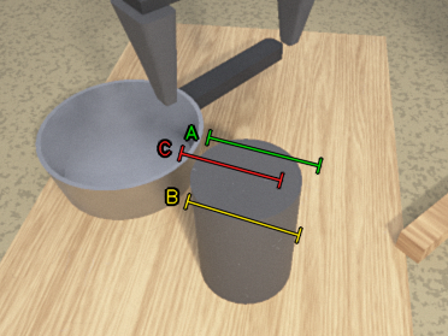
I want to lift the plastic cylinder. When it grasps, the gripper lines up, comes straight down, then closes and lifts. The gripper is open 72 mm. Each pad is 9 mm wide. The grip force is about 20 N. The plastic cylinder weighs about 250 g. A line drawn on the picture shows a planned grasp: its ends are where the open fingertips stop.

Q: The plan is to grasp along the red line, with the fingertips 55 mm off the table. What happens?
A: A finger hits the plastic cylinder on the way in.
